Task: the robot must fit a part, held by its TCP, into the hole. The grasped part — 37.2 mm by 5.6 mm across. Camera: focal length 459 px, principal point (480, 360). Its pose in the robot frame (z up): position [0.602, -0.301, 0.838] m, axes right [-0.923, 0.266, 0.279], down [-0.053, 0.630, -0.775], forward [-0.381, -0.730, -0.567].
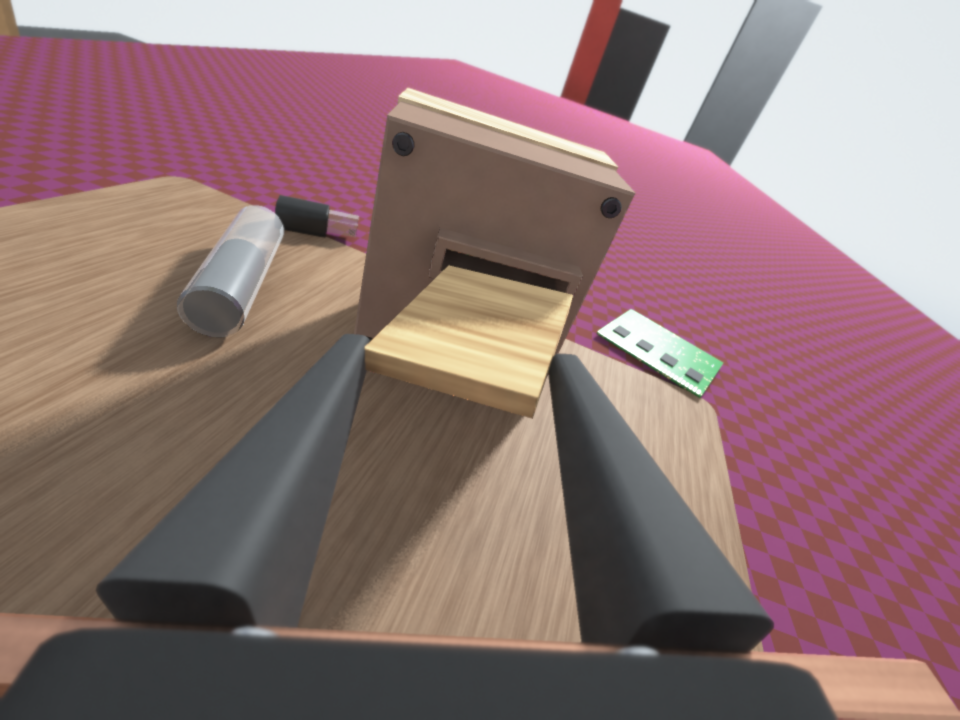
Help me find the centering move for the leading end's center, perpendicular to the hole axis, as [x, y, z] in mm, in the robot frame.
[0.3, -0.1, -0.1]
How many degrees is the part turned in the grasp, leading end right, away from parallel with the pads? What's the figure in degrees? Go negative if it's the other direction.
18
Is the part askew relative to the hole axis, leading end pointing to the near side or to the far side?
far side
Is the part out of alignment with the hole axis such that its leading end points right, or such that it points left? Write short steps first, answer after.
Leading end at (507, 288)
50 mm back along its center line: (446, 383)
If it were straight, that would be at (519, 402)
The difference has a component of 70.6 px left
At about 4.91 px/mm, that's 70.6 / 4.91 = 14.4 mm
Its rear end leans asin(14.4 / 50) = 17° that way, so its leading end points right
Answer: right
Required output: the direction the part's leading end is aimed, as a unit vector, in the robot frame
[-0.56, -0.83, 0.02]
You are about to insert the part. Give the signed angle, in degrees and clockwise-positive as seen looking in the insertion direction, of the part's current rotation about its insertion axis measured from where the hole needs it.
-10°
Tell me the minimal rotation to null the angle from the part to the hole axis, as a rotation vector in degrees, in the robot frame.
[1, 0, 18]
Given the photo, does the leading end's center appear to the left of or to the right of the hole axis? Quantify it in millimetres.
0.4 mm right
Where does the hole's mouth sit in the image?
(505, 277)
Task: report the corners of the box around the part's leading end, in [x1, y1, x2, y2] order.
[447, 265, 573, 312]
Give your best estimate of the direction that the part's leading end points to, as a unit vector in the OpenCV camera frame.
[0.30, -0.51, 0.81]
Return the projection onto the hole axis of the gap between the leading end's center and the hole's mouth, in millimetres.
7.3
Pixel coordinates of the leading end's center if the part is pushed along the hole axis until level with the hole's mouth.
(506, 277)
